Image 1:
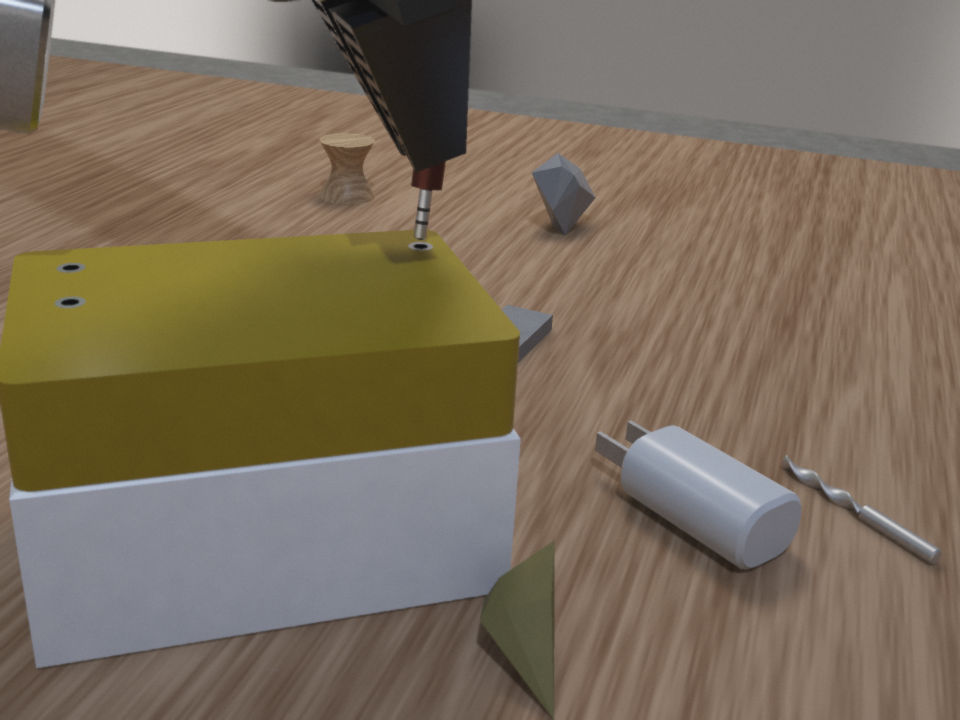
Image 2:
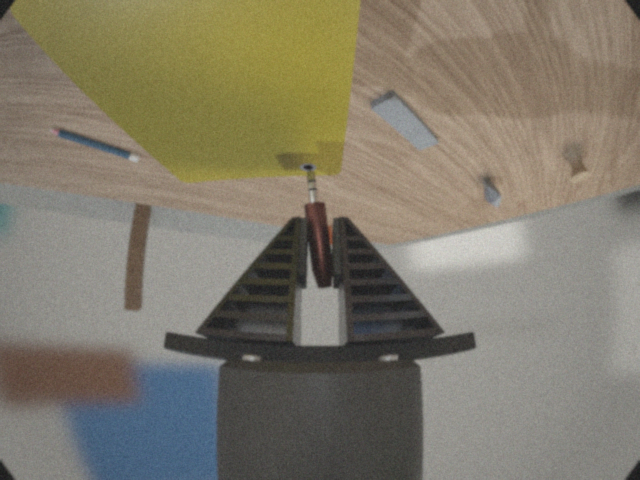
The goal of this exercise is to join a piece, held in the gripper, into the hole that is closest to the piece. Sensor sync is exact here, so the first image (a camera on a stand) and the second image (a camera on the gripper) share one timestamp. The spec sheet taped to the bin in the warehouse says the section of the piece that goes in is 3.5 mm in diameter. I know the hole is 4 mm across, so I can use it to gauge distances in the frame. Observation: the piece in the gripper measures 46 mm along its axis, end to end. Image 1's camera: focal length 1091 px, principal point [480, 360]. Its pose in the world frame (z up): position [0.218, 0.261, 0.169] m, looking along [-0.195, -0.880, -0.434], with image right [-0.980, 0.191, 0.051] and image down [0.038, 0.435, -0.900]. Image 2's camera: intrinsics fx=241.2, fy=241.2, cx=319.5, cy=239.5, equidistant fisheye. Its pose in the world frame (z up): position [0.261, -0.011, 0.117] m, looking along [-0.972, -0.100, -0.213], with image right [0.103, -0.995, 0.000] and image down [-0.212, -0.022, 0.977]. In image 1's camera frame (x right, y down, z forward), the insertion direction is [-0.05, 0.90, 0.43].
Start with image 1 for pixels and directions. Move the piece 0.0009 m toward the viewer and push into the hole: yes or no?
No. Swing the piece's rear end 6° to the left and 9° toward the viewer, pivoting on its leading end. Then make that move, and guide it straight in.
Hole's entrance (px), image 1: [420, 246]
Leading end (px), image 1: [419, 238]
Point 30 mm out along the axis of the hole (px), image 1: [423, 136]
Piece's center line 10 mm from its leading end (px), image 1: [424, 202]
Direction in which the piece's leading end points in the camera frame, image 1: [-0.15, 0.95, 0.28]
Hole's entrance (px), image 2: [308, 167]
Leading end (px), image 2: [310, 171]
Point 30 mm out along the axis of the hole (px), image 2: [306, 239]
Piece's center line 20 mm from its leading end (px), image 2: [316, 219]
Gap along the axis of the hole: 0.0018 m
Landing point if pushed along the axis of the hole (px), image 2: [310, 167]
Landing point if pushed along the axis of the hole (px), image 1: [419, 245]
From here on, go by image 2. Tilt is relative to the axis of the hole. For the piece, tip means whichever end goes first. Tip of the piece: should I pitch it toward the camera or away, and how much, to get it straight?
Away, 8°
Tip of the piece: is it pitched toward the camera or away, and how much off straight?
Toward, 8°
